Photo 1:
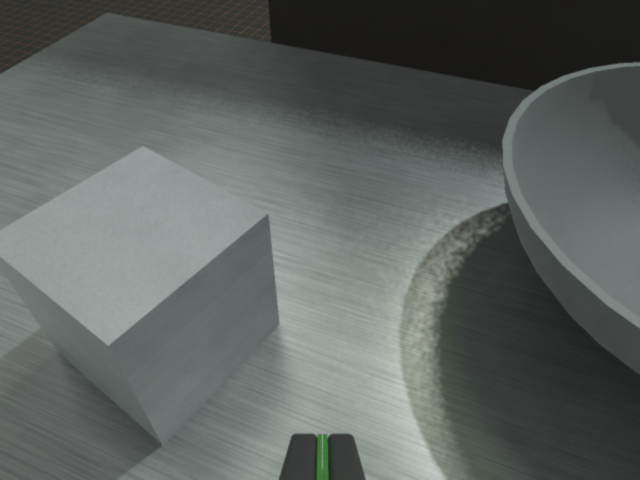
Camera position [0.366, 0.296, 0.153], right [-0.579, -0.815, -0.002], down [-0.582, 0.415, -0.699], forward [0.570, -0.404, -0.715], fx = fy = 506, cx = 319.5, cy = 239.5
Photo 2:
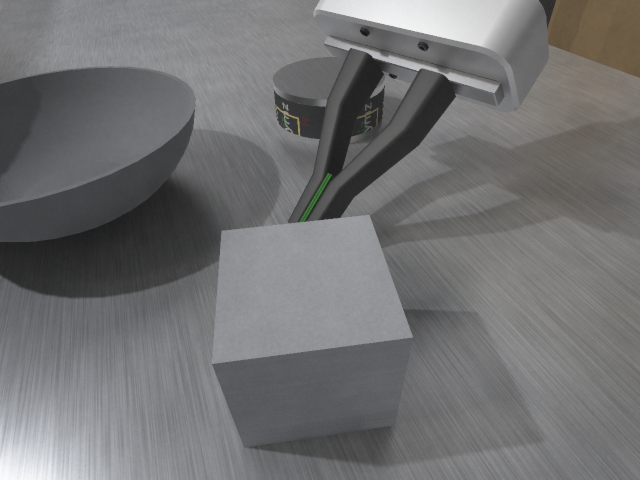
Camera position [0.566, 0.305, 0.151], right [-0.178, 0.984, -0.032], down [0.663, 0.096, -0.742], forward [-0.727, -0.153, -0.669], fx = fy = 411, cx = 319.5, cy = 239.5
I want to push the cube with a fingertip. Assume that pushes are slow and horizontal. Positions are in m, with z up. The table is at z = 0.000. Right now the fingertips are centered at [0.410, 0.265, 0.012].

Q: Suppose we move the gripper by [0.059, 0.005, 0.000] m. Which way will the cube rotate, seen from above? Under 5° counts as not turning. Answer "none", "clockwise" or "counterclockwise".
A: counterclockwise

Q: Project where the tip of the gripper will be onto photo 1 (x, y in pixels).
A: [208, 323]

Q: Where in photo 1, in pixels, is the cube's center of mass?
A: [152, 288]

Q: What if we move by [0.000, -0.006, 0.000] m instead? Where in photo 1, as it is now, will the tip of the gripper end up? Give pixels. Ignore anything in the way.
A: [340, 446]

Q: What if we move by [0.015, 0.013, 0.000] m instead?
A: [255, 443]

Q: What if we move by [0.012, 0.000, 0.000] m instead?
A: [297, 424]

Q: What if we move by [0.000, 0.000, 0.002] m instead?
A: [322, 457]
